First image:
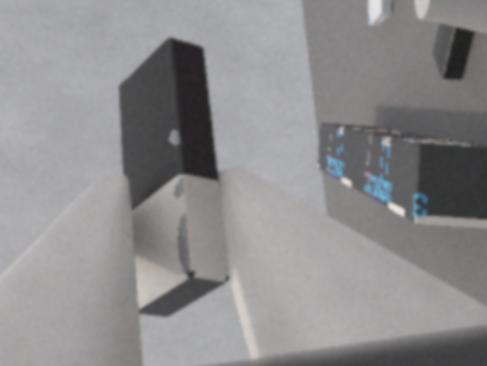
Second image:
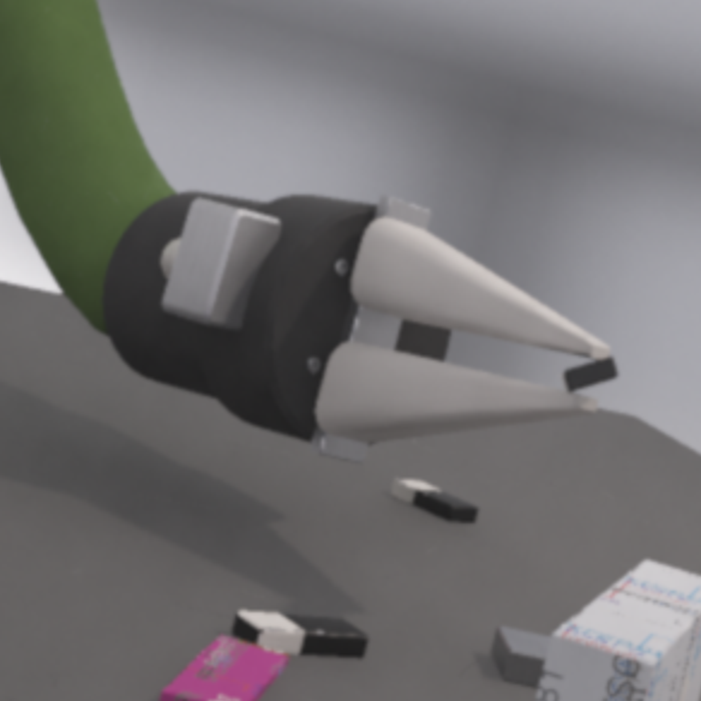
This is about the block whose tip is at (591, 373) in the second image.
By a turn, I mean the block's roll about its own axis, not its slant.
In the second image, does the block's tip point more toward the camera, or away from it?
toward
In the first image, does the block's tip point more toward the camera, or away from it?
away
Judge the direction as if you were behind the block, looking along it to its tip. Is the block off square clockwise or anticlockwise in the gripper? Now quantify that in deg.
30.2° clockwise
